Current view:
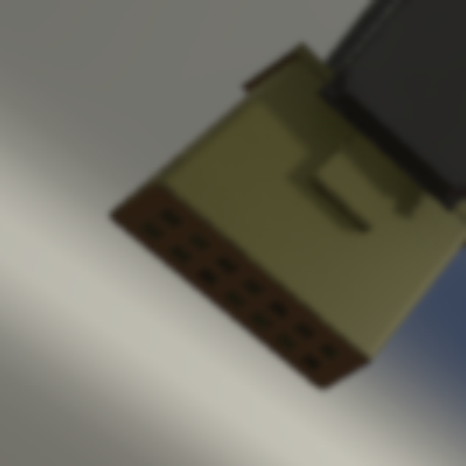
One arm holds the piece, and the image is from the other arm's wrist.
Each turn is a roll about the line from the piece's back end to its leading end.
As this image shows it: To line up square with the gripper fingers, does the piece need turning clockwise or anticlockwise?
Anticlockwise
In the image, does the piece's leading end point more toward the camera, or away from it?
Toward
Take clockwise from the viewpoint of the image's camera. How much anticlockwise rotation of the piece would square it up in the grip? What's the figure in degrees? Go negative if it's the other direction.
5
